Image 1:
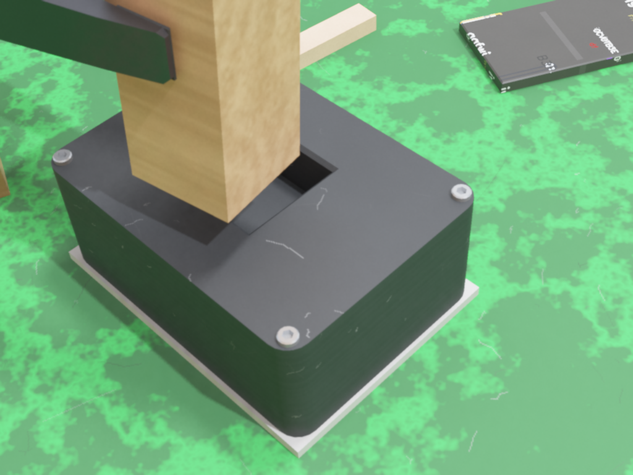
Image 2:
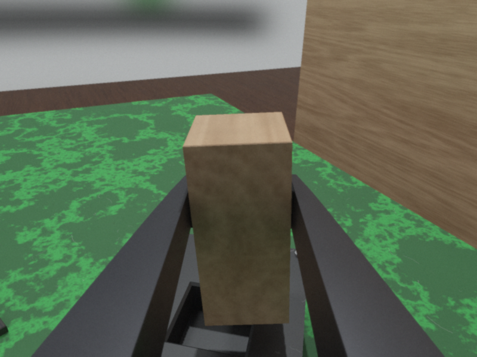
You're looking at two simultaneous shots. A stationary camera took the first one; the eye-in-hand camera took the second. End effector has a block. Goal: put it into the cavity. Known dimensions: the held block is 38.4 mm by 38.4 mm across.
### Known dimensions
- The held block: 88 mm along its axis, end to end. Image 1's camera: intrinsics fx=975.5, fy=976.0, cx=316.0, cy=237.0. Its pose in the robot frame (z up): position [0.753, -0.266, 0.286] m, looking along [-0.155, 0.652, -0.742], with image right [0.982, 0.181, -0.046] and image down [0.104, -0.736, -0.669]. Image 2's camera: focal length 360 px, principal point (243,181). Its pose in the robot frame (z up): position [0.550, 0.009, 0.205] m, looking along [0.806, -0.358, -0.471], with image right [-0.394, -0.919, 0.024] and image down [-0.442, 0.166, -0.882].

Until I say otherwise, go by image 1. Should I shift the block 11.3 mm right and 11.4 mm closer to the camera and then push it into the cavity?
Not yet. That move goes the wrong way. Tilt the block's back end 3.8° left, pivoting on its bottom. Roll it 11.1° clockwise, as seen from its back end. Move the block 11.3 mm right and 11.4 mm farther from the camera. Then push it straight in.
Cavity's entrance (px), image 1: (252,171)
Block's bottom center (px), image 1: (217,165)
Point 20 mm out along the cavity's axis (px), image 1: (246,128)
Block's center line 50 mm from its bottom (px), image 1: (207,34)
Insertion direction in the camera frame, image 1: [0.05, 0.67, 0.74]
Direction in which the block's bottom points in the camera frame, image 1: [-0.01, 0.70, 0.72]
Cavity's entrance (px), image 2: (215,315)
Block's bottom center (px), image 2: (246,294)
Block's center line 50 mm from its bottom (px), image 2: (242,209)
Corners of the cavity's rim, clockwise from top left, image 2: (191,283), (257,294), (244,354), (166,339)
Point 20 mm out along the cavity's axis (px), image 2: (214,287)
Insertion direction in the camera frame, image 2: [-0.02, 0.88, 0.47]
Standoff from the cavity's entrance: 15.9 mm
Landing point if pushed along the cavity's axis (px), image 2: (245,316)
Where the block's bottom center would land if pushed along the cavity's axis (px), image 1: (222,199)
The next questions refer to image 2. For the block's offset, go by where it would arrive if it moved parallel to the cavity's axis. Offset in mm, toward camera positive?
0.9 mm
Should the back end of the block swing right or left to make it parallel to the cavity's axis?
Right
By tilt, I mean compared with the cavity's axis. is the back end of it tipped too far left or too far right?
left
